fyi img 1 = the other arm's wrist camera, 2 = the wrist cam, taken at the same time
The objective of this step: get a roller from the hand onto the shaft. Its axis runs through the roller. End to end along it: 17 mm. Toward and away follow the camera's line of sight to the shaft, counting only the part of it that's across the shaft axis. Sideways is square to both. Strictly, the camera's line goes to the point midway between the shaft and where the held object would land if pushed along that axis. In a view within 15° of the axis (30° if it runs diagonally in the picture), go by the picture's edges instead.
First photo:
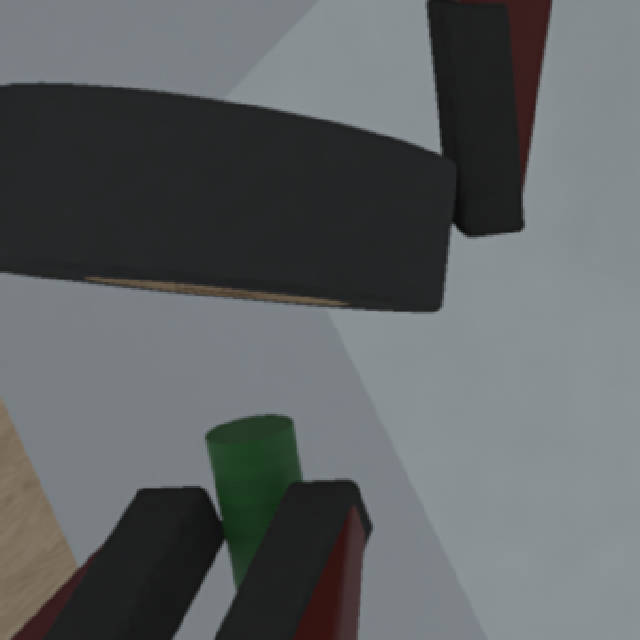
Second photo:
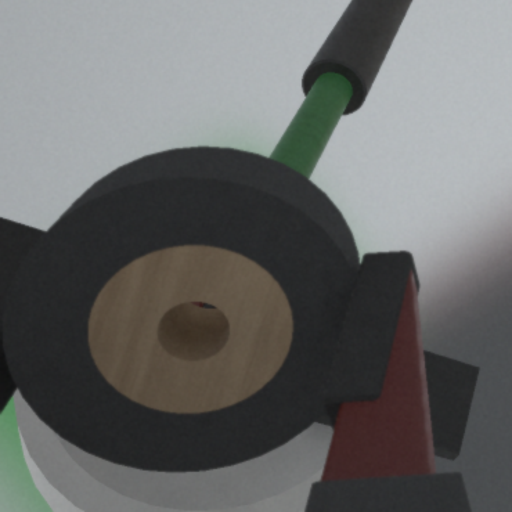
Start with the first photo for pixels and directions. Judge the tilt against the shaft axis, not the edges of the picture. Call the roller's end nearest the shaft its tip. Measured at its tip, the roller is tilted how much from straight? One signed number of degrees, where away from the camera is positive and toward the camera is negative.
-14.3°

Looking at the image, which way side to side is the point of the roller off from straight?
Left

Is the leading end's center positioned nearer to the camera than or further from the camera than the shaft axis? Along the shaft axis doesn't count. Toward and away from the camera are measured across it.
further
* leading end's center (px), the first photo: [223, 292]
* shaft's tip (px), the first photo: [249, 428]
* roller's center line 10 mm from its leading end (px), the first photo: [233, 202]
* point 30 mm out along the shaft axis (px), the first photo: [198, 158]
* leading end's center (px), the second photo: [212, 282]
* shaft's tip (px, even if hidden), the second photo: [248, 240]
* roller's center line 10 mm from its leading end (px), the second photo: [201, 309]
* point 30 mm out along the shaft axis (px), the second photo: [179, 364]
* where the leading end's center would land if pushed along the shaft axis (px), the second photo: [244, 226]
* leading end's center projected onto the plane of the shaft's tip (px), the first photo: [247, 420]
